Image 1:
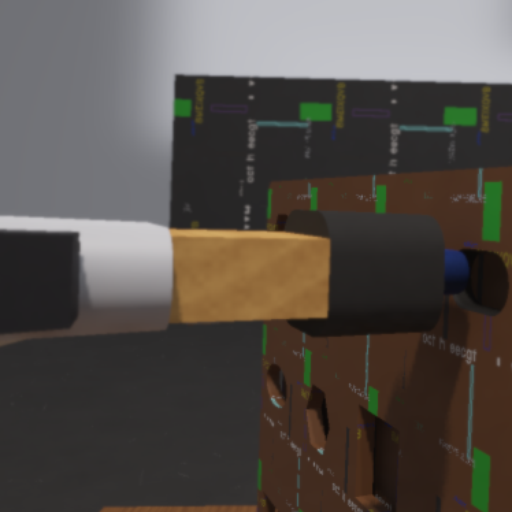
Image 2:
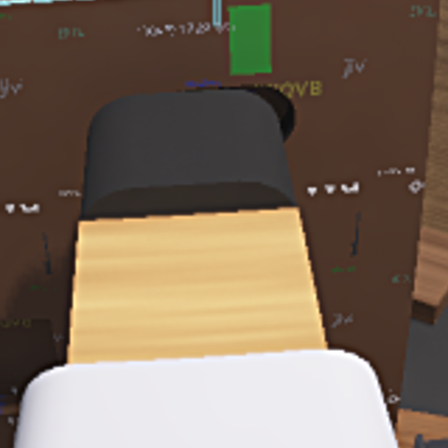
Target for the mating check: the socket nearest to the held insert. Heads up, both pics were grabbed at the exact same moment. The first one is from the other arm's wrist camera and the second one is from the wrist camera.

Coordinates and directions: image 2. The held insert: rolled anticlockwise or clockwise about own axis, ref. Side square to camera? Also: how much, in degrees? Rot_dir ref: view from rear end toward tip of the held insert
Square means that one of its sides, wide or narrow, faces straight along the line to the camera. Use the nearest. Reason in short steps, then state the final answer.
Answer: Across its tip, its midline runs from (125, 131) to (240, 124)
Square to the camera, that would run from (125, 131) to (240, 124)
So it's rolled about 0°
=> 0°
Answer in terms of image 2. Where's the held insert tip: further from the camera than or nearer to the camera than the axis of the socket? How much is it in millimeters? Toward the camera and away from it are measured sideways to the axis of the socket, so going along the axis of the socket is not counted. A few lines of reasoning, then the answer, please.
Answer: Image 2: tip at (183, 128), socket at (224, 122)
Image 1: tip at (446, 270), socket at (477, 281)
Let g be the gap along the axis, d the offset away from image 2's camera, and s the offset to the right in image 2
s ≈ -7.6 mm
In image 2 it looks 0.1 mm out along the axis: 0.53 g + 0.84 d + 0.03 s = 0.1
In image 1 it looks 7.5 mm out along the axis: 0.85 g + 0.04 d - 0.53 s = 7.5
Solving: g = 4.2 mm, d = -2.3 mm
=> Nearer, 2.3 mm
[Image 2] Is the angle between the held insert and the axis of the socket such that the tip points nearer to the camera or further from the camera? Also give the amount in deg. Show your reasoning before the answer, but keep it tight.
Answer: Tip at (183, 128)
50 mm back along its center line: (195, 318)
If it were straight, that would be at (195, 318)
The difference has a component of 0.0 px nearer to the camera
At about 5.16 px/mm, that's 0.0 / 5.16 = 0.0 mm
Its rear end leans asin(0.0 / 50) = 0° that way
=> 0°
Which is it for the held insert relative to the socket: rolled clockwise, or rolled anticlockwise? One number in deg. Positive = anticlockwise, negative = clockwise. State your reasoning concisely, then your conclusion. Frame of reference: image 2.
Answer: Across its tip, its midline runs from (125, 131) to (240, 124)
Matched to the socket, that would run from (125, 131) to (240, 124)
So it's rolled about 0°
=> 0
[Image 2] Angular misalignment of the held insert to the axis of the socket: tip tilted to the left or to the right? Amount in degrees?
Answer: 0°
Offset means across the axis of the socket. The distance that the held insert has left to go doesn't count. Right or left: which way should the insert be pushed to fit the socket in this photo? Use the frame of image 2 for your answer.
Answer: It should be pushed to the right.
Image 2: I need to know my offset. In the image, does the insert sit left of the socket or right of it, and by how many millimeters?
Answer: Left of it, 7.6 mm
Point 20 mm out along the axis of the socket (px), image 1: (401, 282)
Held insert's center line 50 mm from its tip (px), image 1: (240, 271)
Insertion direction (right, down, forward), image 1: [0.87, 0.03, 0.48]
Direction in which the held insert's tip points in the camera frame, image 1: [0.87, 0.03, 0.48]
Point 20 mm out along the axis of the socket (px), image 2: (232, 185)
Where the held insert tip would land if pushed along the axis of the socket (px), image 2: (182, 115)
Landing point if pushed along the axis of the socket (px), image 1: (461, 270)
